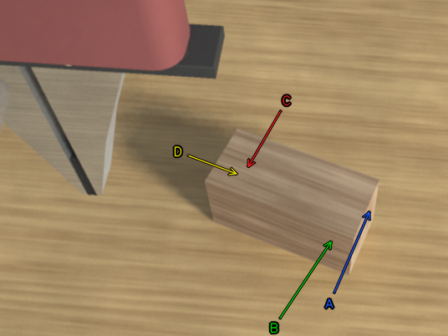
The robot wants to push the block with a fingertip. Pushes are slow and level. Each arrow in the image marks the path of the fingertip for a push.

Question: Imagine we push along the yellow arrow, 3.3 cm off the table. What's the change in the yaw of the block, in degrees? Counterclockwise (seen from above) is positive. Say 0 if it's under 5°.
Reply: 0
